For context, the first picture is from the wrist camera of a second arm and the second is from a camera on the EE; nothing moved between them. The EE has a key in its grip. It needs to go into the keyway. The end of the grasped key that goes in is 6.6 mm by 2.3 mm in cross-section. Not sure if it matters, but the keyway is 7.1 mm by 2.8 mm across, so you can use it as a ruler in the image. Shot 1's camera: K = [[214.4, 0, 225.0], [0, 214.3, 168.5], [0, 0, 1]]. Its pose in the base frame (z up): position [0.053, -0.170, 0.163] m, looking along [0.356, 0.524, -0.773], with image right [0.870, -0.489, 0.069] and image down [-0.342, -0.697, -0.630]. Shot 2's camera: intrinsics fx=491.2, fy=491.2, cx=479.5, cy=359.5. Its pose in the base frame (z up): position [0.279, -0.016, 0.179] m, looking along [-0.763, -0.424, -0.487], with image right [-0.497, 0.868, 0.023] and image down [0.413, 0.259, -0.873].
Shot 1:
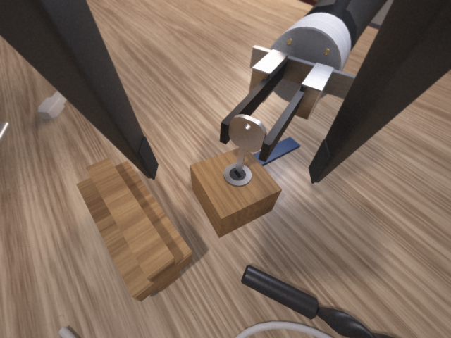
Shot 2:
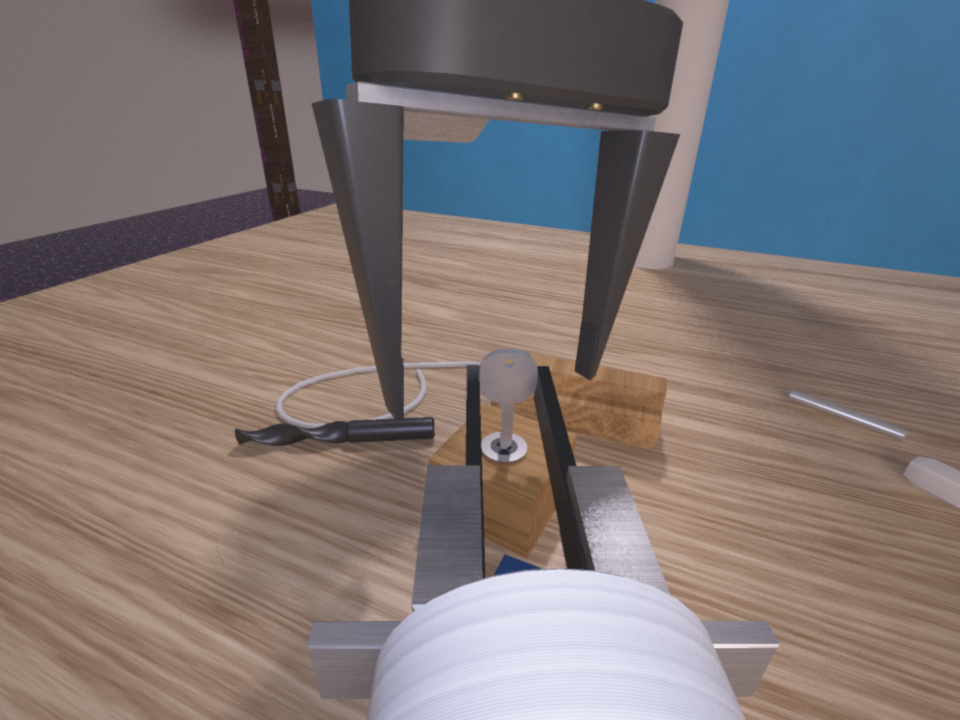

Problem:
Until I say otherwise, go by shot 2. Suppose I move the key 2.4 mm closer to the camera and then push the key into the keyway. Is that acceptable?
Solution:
Not yet. That move goes the wrong way. Twist the key 31° clockwise, as seen from its tail end. Shift the key 2.4 mm farther from the camera. Then guide it straight in.
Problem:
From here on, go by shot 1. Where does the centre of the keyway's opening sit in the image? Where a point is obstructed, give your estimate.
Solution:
[237, 173]
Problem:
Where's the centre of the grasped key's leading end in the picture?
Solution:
[239, 171]
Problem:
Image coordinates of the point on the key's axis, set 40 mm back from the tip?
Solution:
[247, 130]
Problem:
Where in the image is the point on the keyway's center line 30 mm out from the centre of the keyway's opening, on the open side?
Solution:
[242, 145]
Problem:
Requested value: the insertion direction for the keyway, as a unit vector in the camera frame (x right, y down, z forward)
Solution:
[-0.07, 0.63, 0.77]
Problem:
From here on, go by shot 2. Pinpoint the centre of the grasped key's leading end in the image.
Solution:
[503, 447]
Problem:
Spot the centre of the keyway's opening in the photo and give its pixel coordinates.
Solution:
[504, 446]
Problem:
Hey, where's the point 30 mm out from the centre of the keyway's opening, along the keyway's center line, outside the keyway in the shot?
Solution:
[507, 390]
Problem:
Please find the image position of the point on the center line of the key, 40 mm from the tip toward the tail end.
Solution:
[508, 371]
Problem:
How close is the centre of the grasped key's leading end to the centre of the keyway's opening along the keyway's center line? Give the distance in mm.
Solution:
1.2 mm
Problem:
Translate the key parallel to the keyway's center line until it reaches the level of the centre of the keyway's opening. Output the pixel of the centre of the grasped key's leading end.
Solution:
[503, 449]
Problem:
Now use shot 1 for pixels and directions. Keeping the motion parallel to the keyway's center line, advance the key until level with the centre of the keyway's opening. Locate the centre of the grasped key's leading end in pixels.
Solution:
[239, 172]
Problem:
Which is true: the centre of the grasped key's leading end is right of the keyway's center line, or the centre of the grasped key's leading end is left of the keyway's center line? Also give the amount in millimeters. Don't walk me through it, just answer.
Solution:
right, 1.1 mm
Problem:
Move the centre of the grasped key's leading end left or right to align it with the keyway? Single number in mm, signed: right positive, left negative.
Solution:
-1.1
